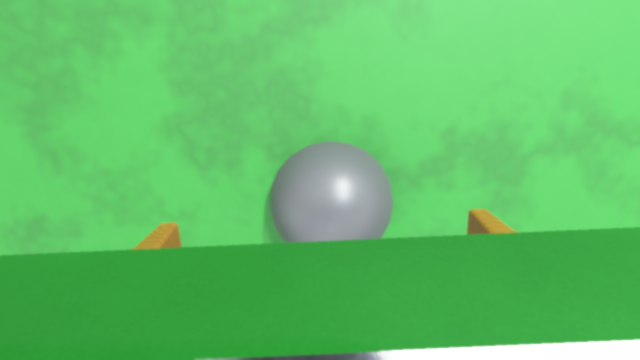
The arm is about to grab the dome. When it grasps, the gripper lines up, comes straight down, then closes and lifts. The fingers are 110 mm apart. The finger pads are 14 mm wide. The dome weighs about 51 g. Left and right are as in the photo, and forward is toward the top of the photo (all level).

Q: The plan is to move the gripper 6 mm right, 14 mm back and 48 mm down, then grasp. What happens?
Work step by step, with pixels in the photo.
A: Open fingertips: [225, 221] and [440, 212]
Their height above the table: 22 mm
Way in: clear.
The fingers overlap it by 13 mm from their tips.
They meet a corner or a slope.
That's too steep for friction to hold.
Answer: It slips out of the fingers as they lift.

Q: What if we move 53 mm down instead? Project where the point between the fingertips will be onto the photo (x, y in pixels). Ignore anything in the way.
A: [321, 187]

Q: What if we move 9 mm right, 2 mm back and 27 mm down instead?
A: [341, 210]

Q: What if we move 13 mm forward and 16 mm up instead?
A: [324, 218]

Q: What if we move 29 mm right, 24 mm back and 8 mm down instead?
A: [391, 276]
